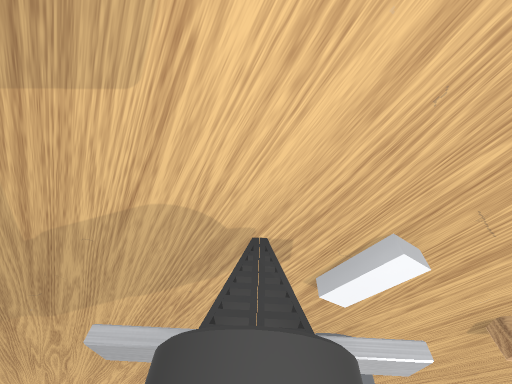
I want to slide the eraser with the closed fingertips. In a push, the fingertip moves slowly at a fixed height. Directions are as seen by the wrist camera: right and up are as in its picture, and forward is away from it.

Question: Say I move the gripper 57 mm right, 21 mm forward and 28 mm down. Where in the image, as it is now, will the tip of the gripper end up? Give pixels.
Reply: [357, 281]

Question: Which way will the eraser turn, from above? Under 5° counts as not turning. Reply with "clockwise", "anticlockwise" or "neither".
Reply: anticlockwise

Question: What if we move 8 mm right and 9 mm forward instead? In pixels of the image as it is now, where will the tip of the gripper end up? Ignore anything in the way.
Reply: [274, 237]
